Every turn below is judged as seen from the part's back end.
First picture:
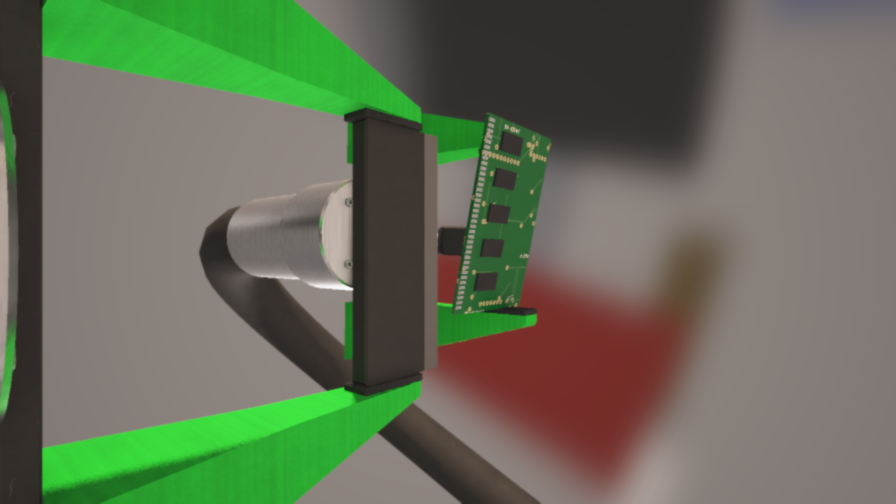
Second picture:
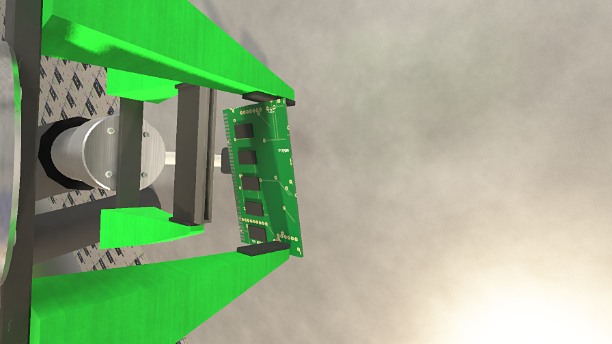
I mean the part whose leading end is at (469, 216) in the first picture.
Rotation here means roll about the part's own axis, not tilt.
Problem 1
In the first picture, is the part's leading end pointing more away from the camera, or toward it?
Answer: Toward

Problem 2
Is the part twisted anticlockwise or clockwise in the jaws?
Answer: Anticlockwise

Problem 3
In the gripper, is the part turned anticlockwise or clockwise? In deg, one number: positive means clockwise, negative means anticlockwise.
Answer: -11.9
